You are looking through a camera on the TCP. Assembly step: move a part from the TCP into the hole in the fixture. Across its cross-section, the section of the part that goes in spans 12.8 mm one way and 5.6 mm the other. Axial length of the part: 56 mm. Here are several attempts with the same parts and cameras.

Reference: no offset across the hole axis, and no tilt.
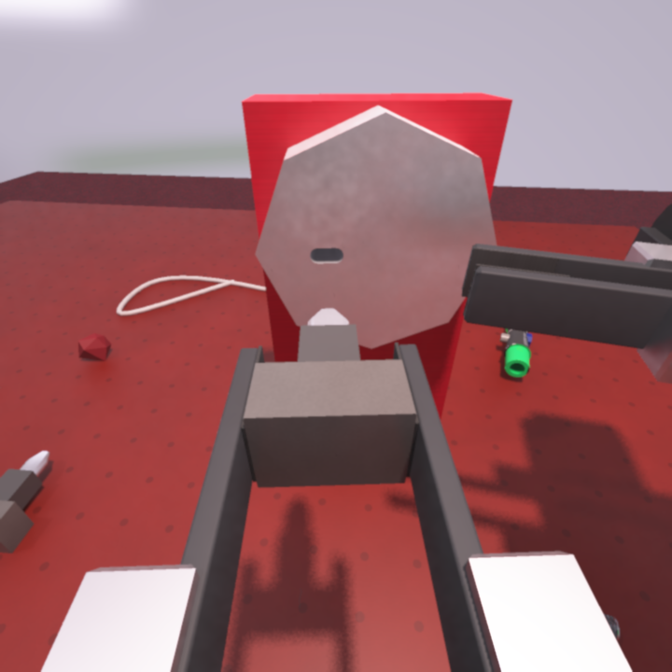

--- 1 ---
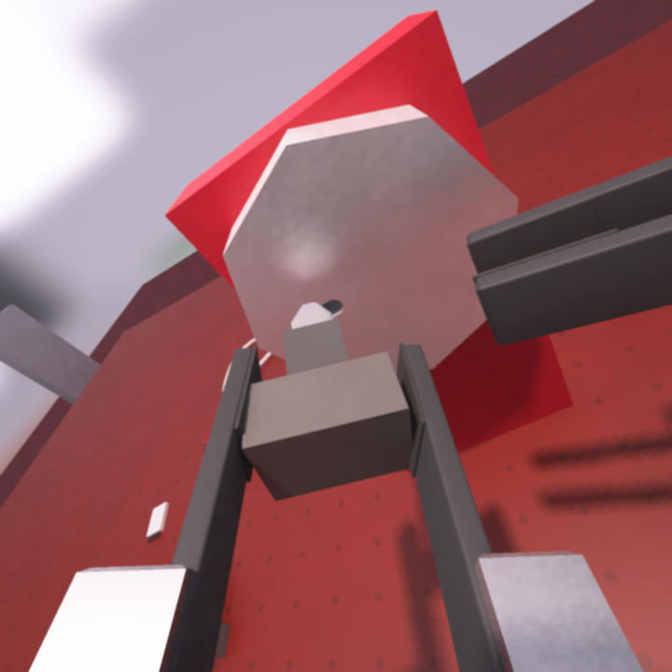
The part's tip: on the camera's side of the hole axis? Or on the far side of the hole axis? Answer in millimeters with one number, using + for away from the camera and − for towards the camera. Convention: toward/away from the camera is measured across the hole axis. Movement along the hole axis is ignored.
-10

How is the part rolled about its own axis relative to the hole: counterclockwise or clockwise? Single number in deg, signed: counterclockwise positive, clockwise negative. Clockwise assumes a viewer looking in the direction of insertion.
-21

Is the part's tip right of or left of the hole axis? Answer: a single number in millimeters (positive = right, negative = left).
-5
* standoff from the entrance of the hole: 11 mm

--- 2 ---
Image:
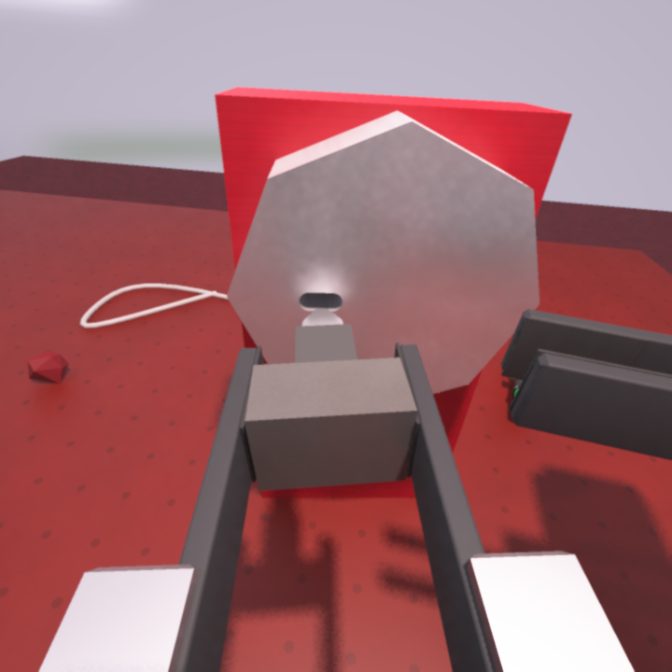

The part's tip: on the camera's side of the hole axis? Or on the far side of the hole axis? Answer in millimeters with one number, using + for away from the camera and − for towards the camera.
4

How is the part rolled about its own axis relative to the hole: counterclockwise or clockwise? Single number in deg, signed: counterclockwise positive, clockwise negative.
3

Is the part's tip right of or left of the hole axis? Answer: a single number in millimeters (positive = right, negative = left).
0
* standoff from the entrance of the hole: 0 mm
